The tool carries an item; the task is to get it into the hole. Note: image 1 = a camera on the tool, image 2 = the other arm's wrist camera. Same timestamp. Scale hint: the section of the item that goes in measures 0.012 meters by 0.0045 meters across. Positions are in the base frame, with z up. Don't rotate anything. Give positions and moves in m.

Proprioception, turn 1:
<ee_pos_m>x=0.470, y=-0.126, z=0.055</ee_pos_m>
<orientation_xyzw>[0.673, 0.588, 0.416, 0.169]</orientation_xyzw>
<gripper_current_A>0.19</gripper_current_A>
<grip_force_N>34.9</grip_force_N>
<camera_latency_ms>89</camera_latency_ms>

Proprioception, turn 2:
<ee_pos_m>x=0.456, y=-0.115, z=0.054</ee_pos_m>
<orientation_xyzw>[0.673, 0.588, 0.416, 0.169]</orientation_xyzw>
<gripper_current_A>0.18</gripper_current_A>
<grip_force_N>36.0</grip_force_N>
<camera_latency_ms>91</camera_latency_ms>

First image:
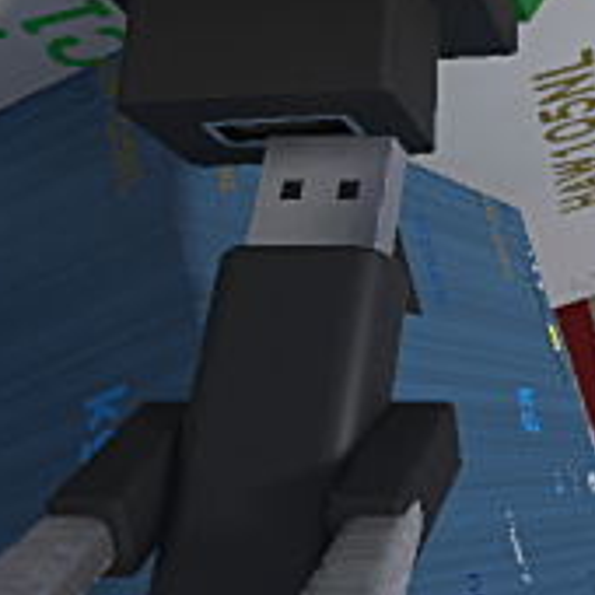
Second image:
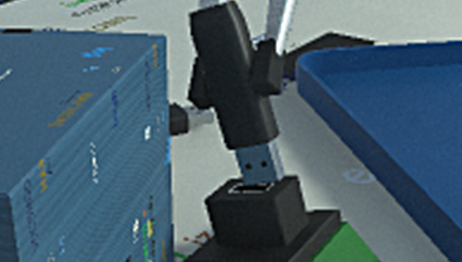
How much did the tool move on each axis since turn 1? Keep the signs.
x=-0.014, y=0.011, z=-0.001
